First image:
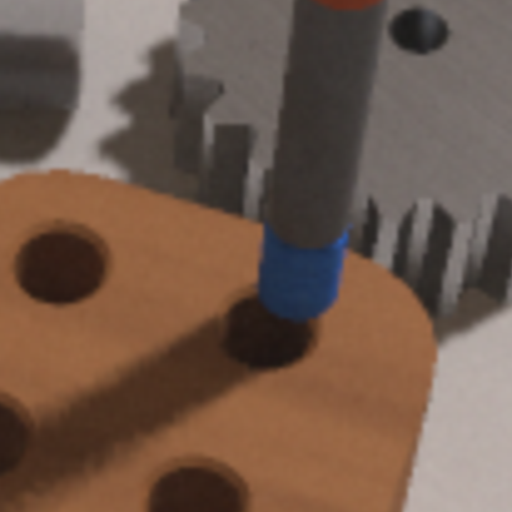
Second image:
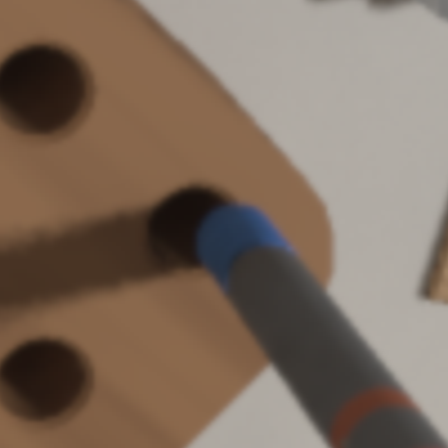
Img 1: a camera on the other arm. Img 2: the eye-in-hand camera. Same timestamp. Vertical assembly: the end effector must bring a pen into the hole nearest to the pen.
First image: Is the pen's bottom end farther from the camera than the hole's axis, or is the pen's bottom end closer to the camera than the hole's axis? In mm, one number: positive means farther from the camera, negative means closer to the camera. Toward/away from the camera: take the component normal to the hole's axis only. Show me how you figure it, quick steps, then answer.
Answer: The first image: leading end at (296, 293), hole at (266, 326)
The second image: leading end at (232, 236), hole at (193, 231)
Let g be the gap along the axis, d the offset away from the first image's camera, and s the offset to the right in the first image
s ≈ 2.3 mm
In the first image it looks 3.4 mm out along the axis: 0.58 g + 0.81 d - 0.01 s = 3.4
In the second image it looks 2.5 mm out along the axis: 0.42 g - 0.36 d + 0.83 s = 2.5
Solving: g = 3.1 mm, d = 2.0 mm
Answer: +2.0
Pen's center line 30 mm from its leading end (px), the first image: (328, 82)
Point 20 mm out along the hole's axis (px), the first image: (285, 194)
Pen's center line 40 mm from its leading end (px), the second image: (363, 414)
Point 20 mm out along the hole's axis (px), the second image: (248, 310)
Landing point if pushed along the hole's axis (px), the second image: (224, 225)
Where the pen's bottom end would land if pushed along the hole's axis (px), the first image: (293, 312)
